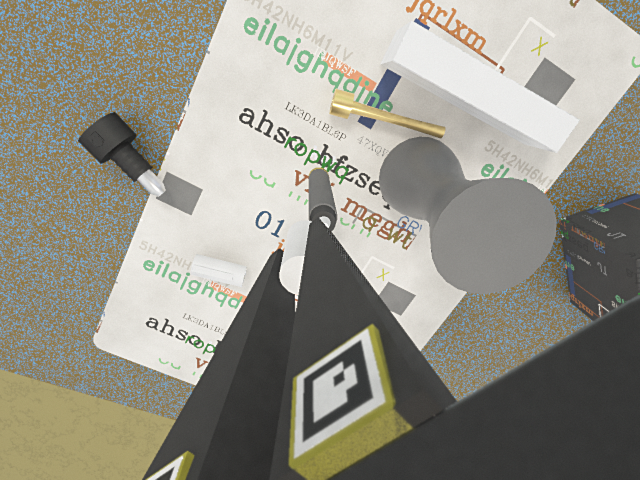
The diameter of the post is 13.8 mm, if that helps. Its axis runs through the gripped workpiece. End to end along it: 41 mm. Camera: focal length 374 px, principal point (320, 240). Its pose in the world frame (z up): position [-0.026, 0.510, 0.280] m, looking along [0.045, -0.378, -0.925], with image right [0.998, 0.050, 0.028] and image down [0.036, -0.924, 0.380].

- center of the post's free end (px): (324, 226)
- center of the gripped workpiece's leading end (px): (304, 236)
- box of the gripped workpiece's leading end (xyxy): [287, 220, 322, 252]
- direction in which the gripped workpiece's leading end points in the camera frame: [-0.01, -0.38, 0.93]
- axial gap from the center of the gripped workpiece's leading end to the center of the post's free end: 2.8 mm
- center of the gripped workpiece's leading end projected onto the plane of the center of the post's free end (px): (304, 234)
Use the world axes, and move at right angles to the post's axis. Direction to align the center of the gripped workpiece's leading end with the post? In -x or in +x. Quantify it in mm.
9.3 mm +x
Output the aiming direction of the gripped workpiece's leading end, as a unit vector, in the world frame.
[0.02, 0.00, -1.00]
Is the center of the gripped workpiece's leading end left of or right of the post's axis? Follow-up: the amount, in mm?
9.6 mm left
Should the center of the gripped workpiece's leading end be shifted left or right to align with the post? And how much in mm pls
9.6 mm right
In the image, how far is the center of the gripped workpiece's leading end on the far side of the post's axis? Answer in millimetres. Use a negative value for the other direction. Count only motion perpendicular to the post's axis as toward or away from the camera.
3.7
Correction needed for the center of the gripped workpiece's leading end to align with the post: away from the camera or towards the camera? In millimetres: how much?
3.7 mm towards
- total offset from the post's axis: 10.3 mm
